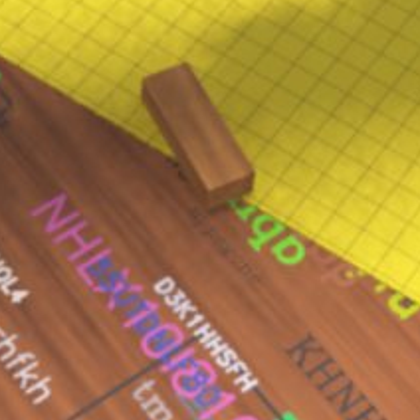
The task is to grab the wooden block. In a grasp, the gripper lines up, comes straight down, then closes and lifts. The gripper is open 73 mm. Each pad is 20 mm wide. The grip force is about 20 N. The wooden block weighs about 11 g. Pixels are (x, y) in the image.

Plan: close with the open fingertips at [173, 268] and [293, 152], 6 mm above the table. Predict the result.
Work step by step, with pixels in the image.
Way in: clear.
The fingers overlap it by 8 mm from their tips.
They meet a corner or a slope.
That's too steep for friction to hold.
Answer: It slips out as the fingers close.
